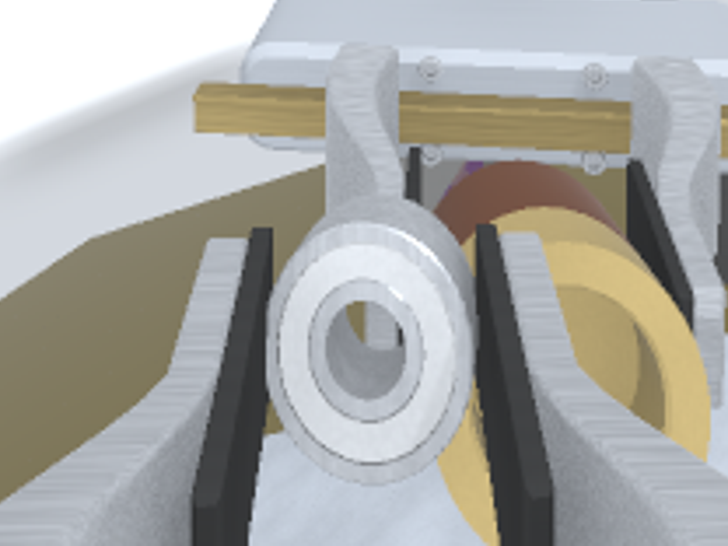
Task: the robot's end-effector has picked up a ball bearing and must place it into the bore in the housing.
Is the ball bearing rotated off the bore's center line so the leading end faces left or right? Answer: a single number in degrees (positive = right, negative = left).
9.5

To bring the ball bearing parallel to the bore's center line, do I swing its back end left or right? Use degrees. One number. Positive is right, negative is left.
9.5

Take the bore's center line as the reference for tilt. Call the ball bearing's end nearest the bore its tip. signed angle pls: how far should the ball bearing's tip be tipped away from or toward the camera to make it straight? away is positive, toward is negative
-5.4°

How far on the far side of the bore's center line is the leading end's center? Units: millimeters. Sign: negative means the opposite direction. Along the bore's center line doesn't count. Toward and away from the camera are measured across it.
-18.3

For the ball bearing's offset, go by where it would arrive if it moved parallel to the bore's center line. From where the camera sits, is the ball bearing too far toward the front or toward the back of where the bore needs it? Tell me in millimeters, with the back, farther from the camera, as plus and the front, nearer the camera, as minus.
-18.3 mm

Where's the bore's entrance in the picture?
[570, 403]

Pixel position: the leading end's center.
[381, 305]

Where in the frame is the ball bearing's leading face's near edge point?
[362, 195]

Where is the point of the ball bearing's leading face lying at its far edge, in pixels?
[403, 424]

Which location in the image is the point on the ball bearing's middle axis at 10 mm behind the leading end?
[365, 348]

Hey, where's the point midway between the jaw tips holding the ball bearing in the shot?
[374, 297]

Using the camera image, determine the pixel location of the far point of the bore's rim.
[599, 520]

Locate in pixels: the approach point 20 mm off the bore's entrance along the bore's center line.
[622, 539]

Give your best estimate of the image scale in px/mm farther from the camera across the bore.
9.8

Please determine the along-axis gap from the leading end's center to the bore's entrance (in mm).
5.9

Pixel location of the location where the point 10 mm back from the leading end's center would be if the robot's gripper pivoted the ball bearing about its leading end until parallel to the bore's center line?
[382, 355]

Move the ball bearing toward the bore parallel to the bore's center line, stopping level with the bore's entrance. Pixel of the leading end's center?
[381, 280]
